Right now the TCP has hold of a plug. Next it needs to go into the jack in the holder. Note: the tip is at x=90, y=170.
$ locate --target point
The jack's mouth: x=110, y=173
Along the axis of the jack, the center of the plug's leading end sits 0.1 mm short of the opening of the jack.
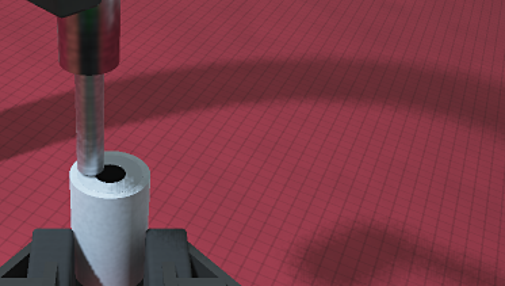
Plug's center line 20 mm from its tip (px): x=88, y=46
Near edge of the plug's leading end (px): x=90, y=176
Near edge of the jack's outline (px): x=110, y=183
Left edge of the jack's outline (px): x=94, y=173
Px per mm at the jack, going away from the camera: 4.0
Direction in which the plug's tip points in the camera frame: [-0.01, 0.75, 0.67]
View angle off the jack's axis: 54.2°
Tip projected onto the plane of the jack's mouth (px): x=90, y=171
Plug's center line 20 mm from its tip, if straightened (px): x=88, y=46
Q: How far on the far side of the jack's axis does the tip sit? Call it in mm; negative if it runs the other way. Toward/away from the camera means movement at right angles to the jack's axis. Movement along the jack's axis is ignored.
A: 1
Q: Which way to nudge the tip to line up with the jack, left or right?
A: Right
